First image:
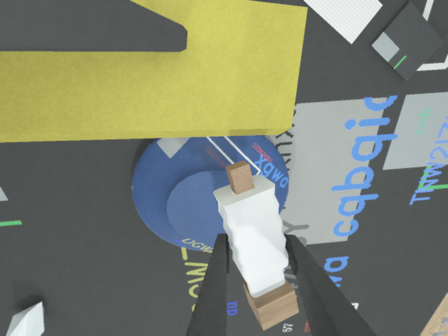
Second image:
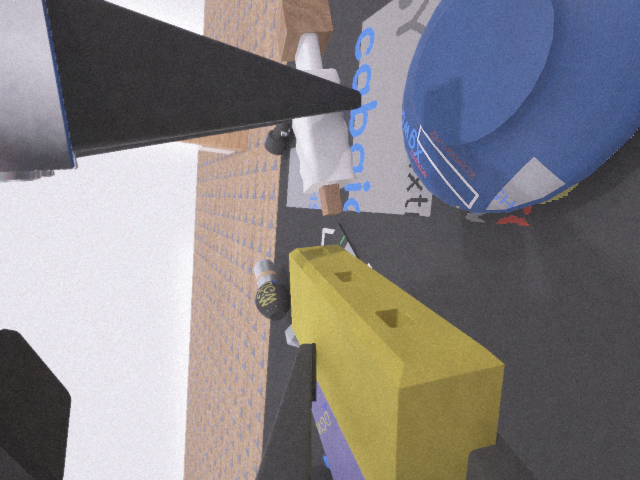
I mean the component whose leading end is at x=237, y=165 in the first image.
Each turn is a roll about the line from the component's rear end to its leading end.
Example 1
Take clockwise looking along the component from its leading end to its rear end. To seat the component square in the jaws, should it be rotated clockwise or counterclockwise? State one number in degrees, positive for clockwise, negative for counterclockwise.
19
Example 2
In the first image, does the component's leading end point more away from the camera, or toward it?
toward
